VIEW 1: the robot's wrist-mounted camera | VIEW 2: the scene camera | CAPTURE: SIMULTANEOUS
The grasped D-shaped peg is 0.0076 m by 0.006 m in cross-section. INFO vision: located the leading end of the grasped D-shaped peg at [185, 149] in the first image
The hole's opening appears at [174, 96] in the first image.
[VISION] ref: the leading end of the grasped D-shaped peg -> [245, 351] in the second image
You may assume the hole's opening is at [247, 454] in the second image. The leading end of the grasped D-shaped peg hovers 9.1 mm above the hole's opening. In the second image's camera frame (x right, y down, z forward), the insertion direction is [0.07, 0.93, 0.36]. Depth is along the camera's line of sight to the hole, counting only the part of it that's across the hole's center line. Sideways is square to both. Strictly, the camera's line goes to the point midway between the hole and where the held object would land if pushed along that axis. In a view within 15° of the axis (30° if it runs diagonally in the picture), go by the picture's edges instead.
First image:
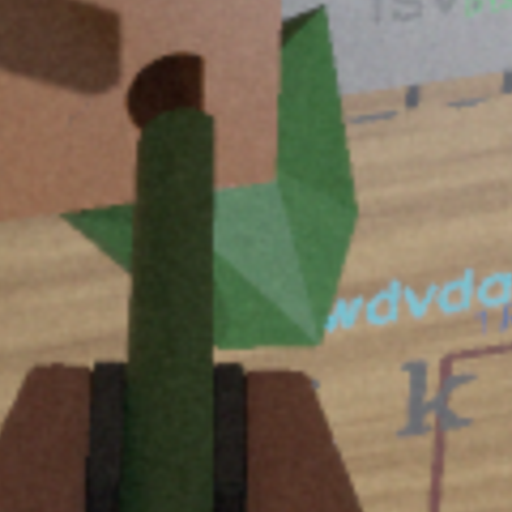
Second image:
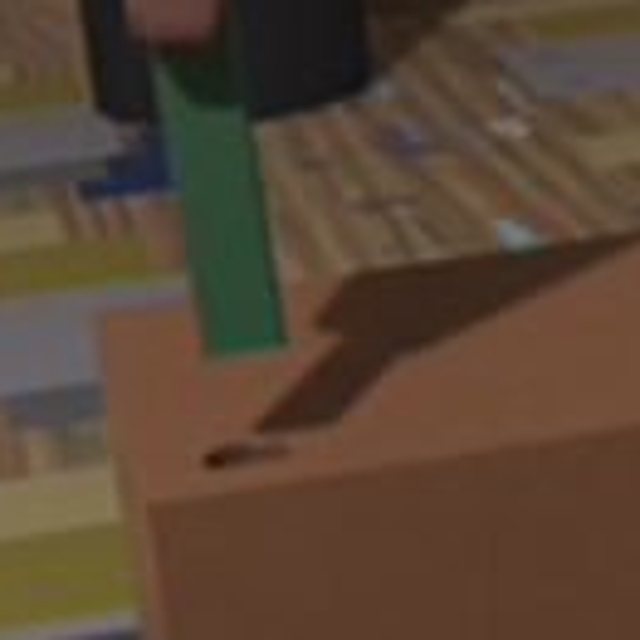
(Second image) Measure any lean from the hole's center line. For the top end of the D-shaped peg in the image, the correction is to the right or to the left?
right
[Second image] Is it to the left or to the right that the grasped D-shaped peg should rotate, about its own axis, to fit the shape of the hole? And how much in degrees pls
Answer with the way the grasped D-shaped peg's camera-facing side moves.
1 degree right
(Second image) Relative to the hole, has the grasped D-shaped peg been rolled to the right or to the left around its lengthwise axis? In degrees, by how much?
1 degree left
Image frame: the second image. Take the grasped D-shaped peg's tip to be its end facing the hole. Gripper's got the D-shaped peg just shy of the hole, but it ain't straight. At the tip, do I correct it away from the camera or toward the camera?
Away
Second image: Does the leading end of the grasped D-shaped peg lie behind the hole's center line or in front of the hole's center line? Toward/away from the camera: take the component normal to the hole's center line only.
Behind
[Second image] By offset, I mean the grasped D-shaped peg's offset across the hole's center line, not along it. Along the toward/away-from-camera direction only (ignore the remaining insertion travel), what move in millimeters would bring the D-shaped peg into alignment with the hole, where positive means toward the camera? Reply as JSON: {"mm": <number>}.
{"mm": 2}
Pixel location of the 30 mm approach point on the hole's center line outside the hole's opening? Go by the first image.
[279, 322]
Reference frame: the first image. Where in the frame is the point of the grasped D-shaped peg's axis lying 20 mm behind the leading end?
[182, 312]
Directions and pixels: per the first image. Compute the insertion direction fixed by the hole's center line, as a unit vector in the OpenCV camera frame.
[-0.22, -0.60, 0.77]
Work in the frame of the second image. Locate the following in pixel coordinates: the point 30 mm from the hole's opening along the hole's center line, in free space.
[202, 128]
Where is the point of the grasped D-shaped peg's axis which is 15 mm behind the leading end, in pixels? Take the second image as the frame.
[217, 184]
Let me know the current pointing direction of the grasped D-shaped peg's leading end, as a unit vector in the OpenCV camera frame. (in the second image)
[0.15, 0.98, 0.11]
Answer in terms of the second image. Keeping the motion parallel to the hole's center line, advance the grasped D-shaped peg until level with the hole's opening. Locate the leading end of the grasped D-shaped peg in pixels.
[258, 447]
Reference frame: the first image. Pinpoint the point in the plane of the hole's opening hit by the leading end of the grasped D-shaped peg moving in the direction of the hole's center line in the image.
[157, 86]
